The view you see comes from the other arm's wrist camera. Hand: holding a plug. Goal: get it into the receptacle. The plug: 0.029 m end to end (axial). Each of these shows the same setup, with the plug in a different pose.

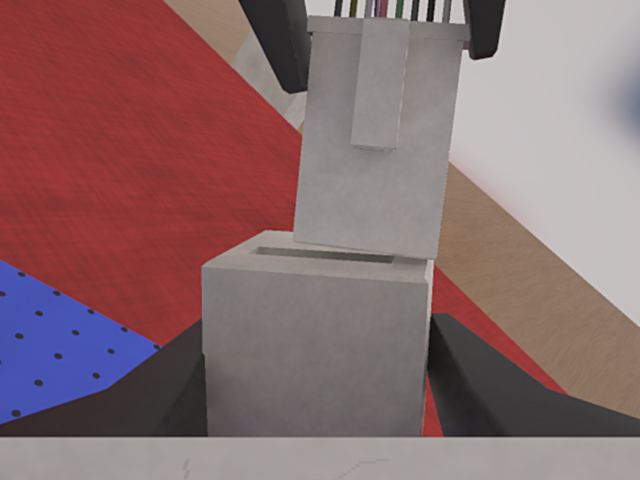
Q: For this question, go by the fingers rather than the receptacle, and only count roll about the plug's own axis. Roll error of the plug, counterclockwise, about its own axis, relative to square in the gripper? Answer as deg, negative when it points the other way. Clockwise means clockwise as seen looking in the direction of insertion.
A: 0

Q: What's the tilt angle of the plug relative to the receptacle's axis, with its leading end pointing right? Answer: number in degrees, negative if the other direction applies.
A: -4

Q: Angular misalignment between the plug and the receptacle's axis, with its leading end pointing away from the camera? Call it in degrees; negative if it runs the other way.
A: -5

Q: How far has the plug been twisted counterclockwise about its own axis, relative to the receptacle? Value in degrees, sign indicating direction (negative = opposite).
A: 0

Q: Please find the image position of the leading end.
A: [364, 249]

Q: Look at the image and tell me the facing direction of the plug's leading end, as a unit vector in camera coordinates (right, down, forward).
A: [-0.10, 0.99, 0.11]

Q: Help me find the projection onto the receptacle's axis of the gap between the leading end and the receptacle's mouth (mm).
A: 1.2

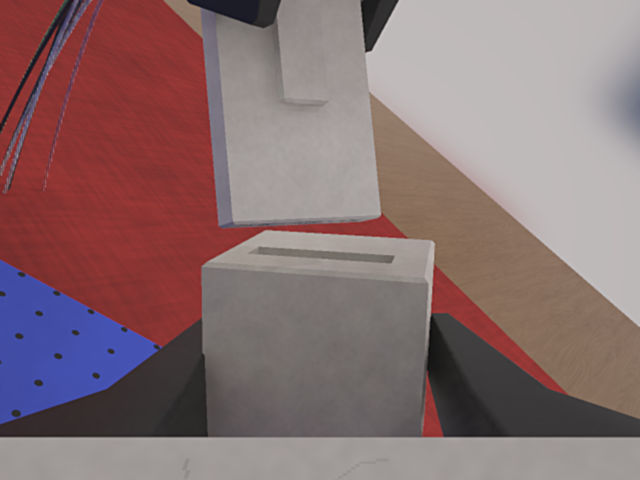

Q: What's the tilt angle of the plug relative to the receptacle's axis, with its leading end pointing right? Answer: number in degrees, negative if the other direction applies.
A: 6

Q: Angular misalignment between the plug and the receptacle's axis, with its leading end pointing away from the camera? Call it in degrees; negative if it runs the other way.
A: -14

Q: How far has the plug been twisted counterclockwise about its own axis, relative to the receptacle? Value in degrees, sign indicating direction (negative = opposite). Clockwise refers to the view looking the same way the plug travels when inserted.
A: 41

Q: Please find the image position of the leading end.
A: [303, 222]

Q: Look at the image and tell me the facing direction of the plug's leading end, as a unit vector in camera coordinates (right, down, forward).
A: [0.09, 0.99, -0.05]

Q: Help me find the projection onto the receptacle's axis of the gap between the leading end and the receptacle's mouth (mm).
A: 6.1

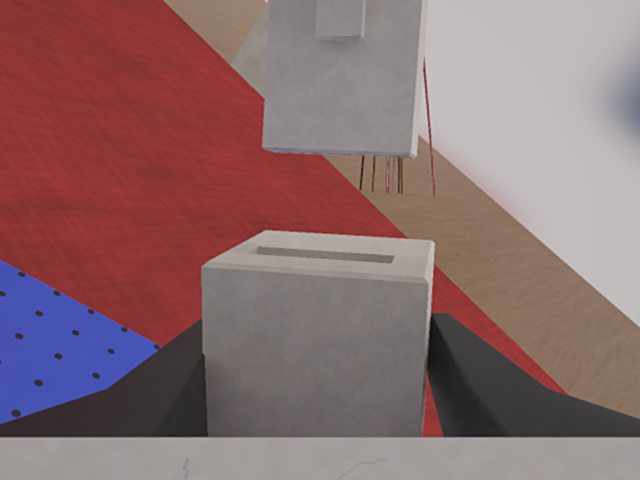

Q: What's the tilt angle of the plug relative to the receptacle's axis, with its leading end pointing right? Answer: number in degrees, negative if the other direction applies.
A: -2

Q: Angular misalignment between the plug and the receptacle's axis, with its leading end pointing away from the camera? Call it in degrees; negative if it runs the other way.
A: -7

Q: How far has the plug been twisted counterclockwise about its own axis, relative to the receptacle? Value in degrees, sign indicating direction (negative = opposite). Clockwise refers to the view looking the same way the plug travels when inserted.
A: -6

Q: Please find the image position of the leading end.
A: [338, 153]

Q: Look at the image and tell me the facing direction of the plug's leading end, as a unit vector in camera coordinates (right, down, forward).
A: [-0.06, 1.00, 0.07]

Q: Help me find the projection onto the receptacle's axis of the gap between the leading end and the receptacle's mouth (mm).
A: 13.9

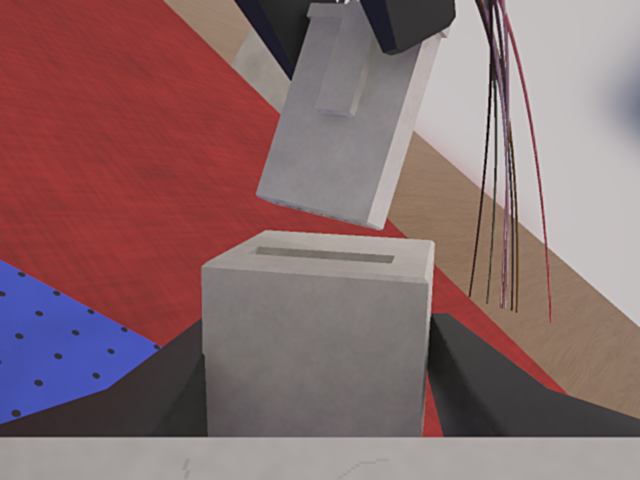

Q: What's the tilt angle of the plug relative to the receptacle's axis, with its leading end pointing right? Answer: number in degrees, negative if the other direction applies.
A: -16

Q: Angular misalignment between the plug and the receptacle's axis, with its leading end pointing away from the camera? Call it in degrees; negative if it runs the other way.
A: -13

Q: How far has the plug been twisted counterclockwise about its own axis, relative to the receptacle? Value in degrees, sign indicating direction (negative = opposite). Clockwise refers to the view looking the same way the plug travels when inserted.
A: -23

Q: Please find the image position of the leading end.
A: [316, 212]

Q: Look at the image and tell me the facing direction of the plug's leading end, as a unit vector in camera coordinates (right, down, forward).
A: [-0.30, 0.95, -0.04]

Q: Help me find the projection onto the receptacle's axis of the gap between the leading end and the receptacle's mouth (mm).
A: 5.5

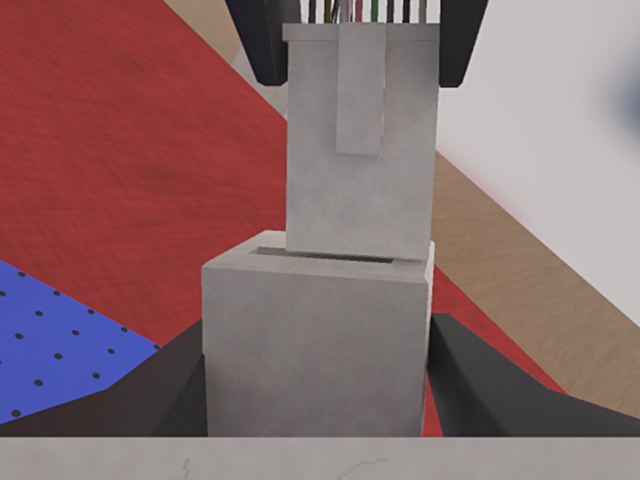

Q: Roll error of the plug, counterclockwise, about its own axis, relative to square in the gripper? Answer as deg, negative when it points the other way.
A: 7

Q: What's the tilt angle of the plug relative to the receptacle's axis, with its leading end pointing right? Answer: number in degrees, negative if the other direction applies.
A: 0

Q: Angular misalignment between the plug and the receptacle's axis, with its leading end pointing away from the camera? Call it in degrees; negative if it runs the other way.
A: 0

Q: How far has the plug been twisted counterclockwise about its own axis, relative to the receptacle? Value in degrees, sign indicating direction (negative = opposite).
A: 2

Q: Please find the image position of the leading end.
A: [358, 253]

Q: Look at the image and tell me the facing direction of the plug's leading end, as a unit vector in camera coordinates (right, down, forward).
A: [-0.03, 0.98, 0.19]

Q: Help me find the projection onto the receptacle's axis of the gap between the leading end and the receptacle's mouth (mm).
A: 0.5

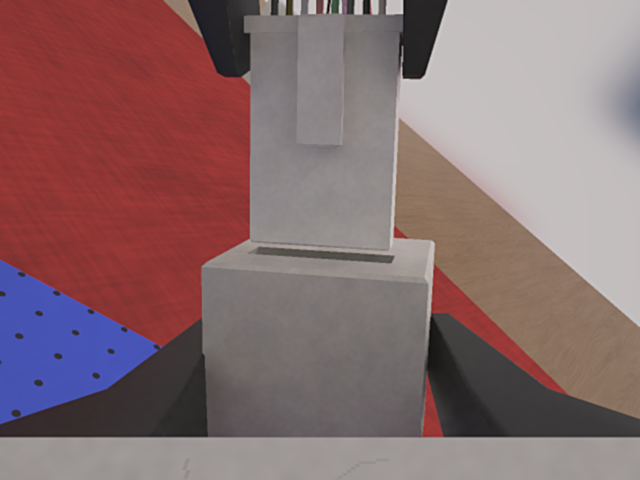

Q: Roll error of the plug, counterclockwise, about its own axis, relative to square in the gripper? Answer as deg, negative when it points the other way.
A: 0

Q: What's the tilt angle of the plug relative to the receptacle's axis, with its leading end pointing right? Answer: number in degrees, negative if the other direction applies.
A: 0

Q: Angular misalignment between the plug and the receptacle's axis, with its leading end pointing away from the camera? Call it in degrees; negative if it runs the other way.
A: 0

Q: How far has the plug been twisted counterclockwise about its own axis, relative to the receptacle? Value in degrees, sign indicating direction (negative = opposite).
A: 0

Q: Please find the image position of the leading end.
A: [321, 244]

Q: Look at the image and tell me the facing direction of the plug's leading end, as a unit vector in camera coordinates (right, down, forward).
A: [-0.03, 0.98, 0.19]

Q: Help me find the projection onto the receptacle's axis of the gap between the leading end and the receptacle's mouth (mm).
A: 1.5

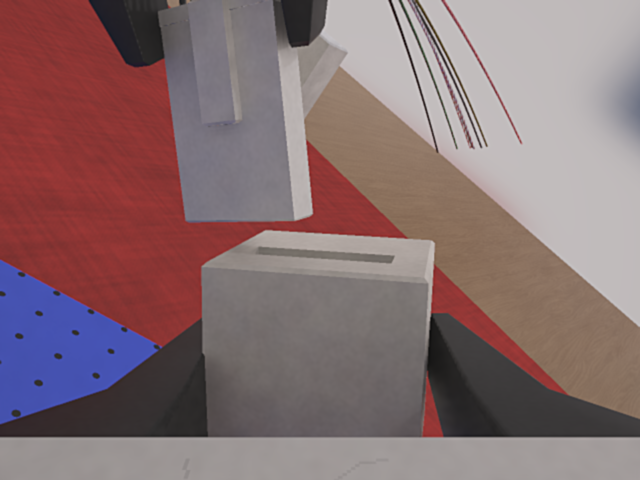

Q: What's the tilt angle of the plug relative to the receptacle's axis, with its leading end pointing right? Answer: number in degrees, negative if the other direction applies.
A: 7

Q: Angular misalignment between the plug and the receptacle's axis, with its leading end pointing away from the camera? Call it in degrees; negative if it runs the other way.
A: -2

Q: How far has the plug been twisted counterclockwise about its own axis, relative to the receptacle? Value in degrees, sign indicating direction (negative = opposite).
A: -19

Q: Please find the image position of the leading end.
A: [247, 219]

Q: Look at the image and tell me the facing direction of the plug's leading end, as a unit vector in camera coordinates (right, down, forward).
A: [0.09, 0.98, 0.16]

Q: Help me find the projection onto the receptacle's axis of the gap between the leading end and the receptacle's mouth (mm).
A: 4.2
